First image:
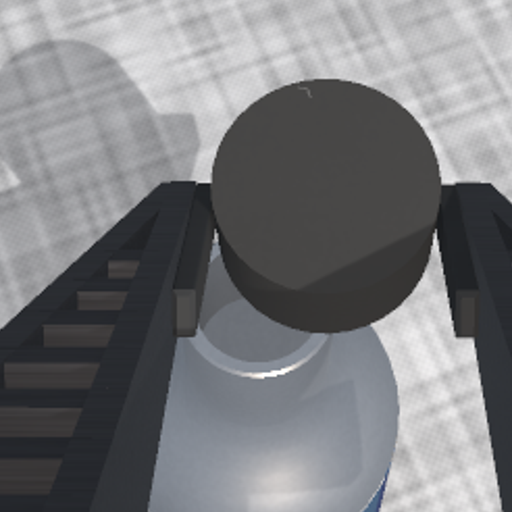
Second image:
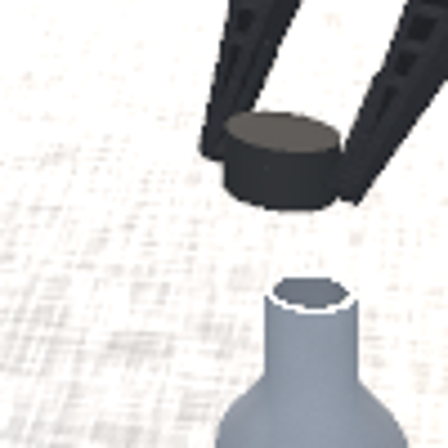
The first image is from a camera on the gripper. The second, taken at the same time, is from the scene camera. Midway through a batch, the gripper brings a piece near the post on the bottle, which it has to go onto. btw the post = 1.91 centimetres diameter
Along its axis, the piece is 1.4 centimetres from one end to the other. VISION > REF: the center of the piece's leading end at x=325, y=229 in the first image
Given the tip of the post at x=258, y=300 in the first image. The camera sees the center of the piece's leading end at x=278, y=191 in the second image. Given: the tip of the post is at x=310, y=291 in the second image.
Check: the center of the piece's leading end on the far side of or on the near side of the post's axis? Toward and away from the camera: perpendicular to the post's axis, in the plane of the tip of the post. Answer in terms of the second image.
far side
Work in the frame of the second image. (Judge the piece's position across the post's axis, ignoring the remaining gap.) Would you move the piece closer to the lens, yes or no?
Yes
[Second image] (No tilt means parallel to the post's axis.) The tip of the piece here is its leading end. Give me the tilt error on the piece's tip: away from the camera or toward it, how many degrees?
Toward the camera, 3°
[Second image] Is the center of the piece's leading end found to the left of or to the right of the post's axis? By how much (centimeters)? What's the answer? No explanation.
0.63 cm left
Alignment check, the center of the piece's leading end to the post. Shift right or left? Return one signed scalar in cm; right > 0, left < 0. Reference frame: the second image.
0.63
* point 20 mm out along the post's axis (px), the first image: x=259, y=228
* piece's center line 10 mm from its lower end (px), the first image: x=325, y=195
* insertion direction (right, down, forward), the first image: [-0.04, 0.57, 0.82]
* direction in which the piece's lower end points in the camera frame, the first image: [0.00, 0.50, 0.87]
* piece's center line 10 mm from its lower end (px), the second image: x=282, y=146
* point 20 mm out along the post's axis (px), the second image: x=309, y=204
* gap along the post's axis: 2.08 cm
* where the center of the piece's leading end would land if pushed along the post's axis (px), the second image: x=279, y=281
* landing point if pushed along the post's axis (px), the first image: x=318, y=304
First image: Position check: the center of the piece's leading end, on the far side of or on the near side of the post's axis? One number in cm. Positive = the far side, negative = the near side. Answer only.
-0.01
